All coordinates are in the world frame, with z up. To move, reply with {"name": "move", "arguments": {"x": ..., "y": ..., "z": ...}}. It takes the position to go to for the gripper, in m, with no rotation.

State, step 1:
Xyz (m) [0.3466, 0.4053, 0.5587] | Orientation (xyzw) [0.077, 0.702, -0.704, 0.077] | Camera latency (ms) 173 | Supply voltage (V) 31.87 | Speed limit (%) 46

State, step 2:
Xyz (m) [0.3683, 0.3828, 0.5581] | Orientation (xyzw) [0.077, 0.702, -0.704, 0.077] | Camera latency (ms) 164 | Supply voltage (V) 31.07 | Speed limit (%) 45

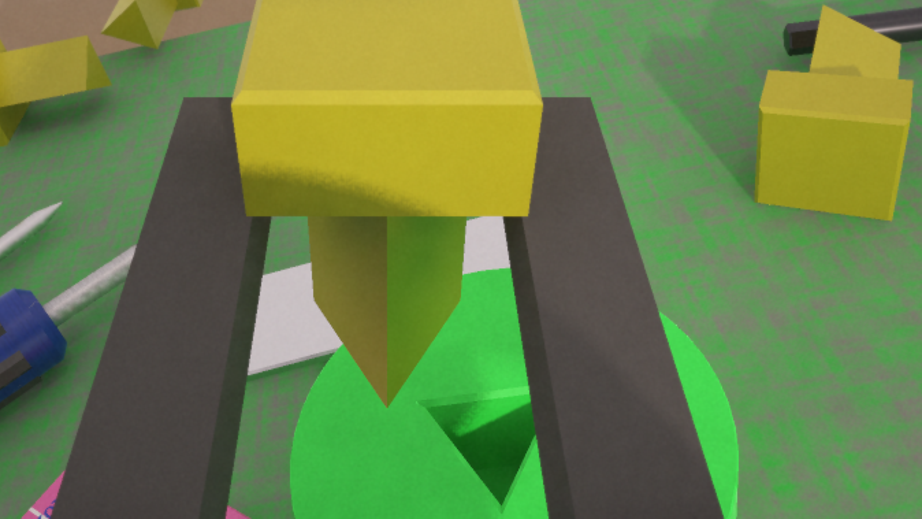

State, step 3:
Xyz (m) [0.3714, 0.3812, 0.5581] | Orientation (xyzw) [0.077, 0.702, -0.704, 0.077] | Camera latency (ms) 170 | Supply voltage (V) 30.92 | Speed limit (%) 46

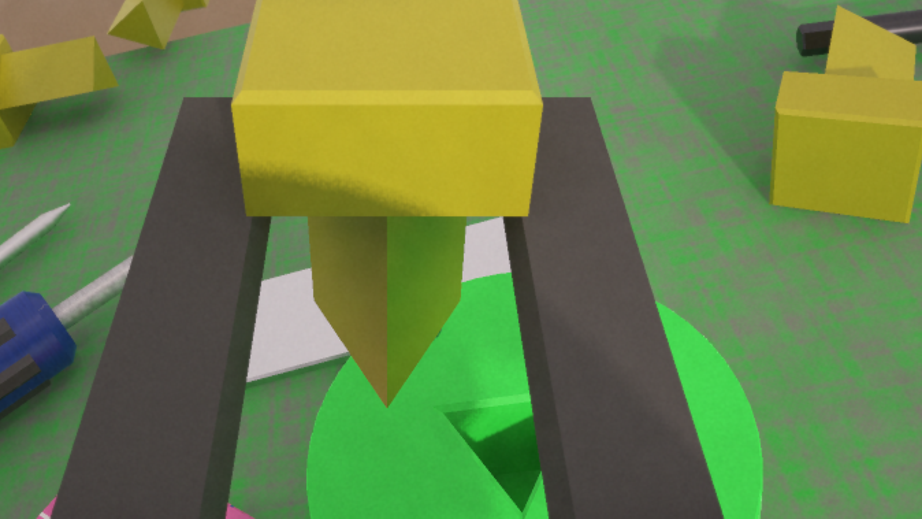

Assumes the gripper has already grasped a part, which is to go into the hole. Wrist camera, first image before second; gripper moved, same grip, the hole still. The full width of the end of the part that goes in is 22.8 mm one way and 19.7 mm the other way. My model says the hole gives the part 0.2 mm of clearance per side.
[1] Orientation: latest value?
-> [0.077, 0.702, -0.704, 0.077]

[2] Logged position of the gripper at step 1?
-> [0.3466, 0.4053, 0.5587]

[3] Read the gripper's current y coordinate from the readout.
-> 0.3812
